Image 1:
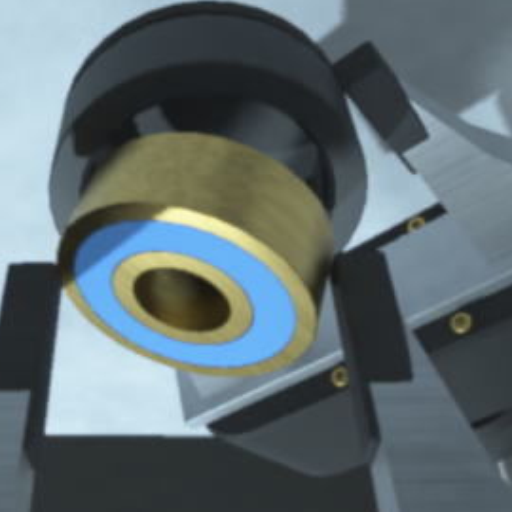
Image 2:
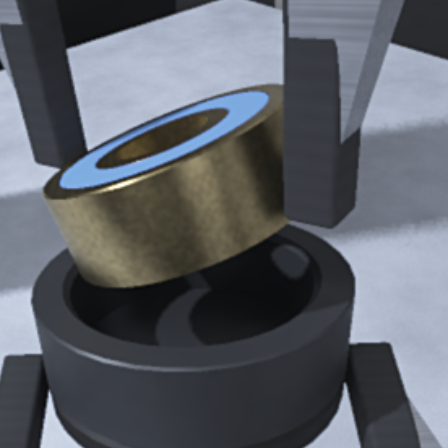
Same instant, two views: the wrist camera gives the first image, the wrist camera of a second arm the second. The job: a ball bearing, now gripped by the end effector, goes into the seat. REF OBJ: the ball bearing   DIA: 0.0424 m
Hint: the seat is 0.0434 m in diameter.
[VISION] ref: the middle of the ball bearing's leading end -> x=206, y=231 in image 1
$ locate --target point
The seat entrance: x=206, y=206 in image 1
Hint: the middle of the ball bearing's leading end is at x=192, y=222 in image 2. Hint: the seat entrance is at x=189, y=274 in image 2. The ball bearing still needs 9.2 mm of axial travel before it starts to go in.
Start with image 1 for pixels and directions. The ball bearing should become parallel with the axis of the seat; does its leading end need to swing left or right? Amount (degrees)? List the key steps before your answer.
Leading end at x=206, y=231
10 mm back along its center line: x=190, y=276
If it were straight, that would be at x=207, y=272
The difference has a component of 18.0 px left
At about 6.27 px/mm, that's 18.0 / 6.27 = 2.9 mm
Its back end leans asin(2.9 / 10) = 17° that way, so its leading end points right
So: left, 17°

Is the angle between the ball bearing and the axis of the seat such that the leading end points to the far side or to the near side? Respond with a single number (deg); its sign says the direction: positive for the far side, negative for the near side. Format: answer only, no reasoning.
-7

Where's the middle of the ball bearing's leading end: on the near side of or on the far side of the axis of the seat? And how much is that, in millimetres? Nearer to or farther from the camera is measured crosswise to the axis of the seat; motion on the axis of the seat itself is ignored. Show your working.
Image 1: leading end at x=206, y=231, seat at x=206, y=206
Image 2: leading end at x=192, y=222, seat at x=189, y=274
Let g be the gap along the axis, d the offset away from image 1's camera, and s the offset to the right in image 1
s ≈ -0.2 mm
In image 1 it looks 4.3 mm out along the axis: 0.62 g + 0.78 d = 4.3
In image 2 it looks 8.9 mm out along the axis: 0.88 g - 0.38 d - 0.27 s = 8.9
Solving: g = 9.3 mm, d = -1.8 mm
So: near side, 1.8 mm

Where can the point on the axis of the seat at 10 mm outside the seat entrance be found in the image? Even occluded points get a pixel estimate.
x=207, y=243

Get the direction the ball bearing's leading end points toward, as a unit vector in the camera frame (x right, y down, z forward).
[0.30, -0.75, 0.59]

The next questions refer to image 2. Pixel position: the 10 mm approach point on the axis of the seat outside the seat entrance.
x=187, y=222

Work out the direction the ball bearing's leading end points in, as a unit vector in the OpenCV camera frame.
[0.37, 0.81, 0.46]

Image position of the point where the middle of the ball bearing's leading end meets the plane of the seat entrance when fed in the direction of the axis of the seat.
x=194, y=269

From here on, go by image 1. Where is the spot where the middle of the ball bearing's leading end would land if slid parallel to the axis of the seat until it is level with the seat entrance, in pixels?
x=204, y=198

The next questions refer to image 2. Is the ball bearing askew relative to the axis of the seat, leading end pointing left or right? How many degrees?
right, 17°

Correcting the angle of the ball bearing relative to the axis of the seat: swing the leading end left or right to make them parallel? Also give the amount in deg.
left, 17°
